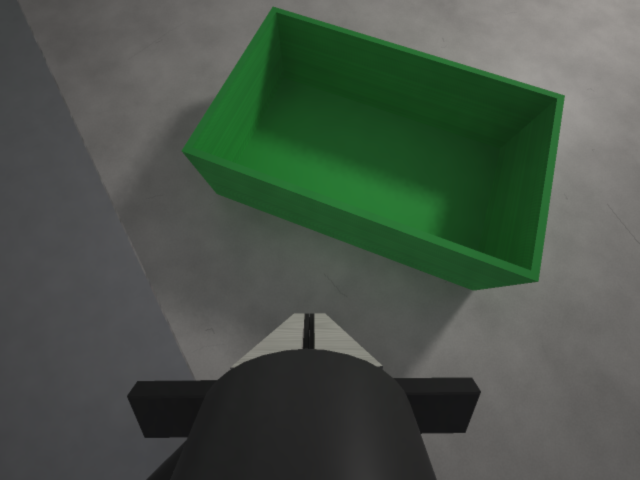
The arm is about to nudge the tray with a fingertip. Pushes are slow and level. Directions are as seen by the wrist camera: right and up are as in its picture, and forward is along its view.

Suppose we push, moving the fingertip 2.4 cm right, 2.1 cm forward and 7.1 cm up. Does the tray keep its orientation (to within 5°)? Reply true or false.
true

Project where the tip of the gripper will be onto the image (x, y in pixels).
(351, 184)
